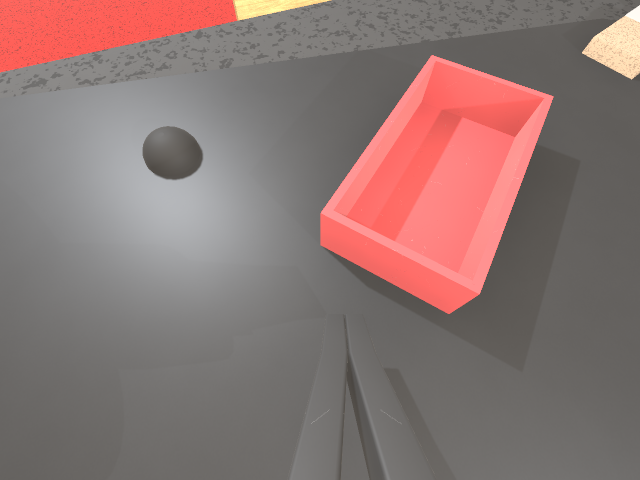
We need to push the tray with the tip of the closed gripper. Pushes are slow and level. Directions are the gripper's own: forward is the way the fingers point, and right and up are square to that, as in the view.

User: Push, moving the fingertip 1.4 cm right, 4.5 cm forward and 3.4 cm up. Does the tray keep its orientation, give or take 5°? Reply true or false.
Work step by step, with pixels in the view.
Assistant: The push goes from [343, 328] to [370, 211].
In the view, it goes mostly up.
The center of mass is at [436, 174]. Projected to the push's height, it's at [440, 167].
The push's line passes left of the center of mass.
Pushing up, left of the center of mass, turns it clockwise.
Answer: false
